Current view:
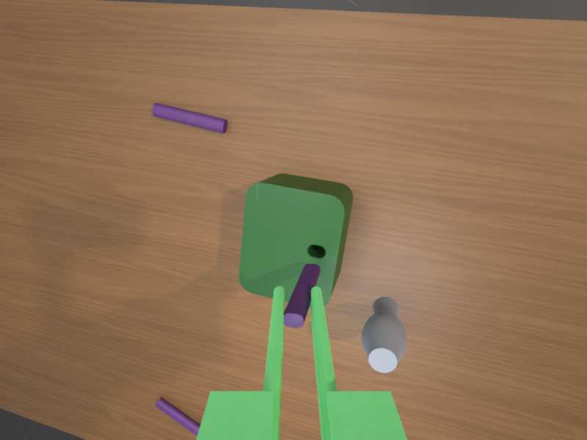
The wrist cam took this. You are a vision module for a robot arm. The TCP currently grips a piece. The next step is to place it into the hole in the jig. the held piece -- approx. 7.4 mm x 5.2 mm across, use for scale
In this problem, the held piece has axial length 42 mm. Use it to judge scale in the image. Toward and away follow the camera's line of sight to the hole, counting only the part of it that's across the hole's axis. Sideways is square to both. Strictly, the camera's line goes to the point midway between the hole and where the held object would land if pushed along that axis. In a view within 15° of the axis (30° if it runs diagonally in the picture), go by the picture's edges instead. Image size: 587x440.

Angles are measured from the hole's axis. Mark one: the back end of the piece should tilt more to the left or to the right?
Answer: left

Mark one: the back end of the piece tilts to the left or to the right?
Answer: right

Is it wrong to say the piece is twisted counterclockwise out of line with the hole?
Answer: No

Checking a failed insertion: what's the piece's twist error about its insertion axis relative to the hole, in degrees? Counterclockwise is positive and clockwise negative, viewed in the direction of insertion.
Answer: 7°

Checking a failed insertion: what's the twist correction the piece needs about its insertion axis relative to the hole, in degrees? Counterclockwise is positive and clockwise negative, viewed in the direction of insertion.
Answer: -7°

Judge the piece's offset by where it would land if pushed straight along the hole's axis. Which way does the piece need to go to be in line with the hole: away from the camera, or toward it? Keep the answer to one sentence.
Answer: It needs to go toward the camera.

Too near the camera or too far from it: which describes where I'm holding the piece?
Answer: Too far from it.
